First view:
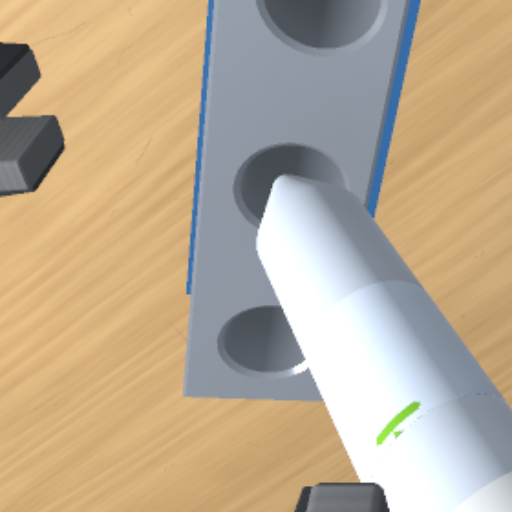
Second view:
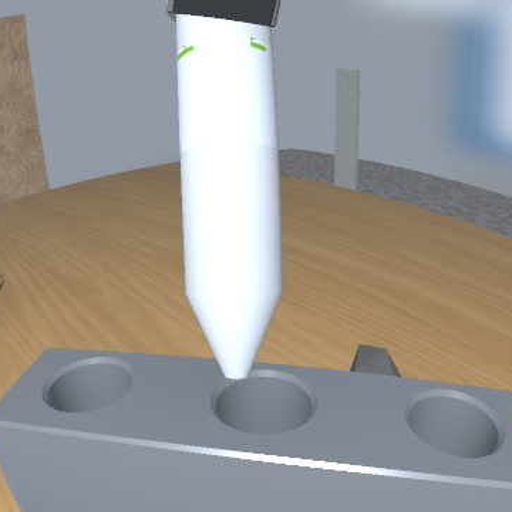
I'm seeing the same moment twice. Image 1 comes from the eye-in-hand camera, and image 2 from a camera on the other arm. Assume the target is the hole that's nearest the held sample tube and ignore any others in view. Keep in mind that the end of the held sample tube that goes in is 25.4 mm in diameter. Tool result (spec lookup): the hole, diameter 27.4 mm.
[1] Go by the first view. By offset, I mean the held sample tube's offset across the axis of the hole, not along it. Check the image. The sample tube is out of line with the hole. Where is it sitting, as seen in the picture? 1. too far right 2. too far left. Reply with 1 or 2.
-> 2
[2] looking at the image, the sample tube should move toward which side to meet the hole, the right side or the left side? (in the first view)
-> the right side
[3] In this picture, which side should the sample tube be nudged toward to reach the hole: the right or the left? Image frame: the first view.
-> It should be nudged toward the right.
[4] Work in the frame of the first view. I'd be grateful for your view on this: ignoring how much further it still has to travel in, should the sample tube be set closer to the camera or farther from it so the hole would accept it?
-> farther
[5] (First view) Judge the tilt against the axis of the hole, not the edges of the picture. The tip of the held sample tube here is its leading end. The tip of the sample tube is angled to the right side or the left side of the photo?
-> It is angled to the left side.
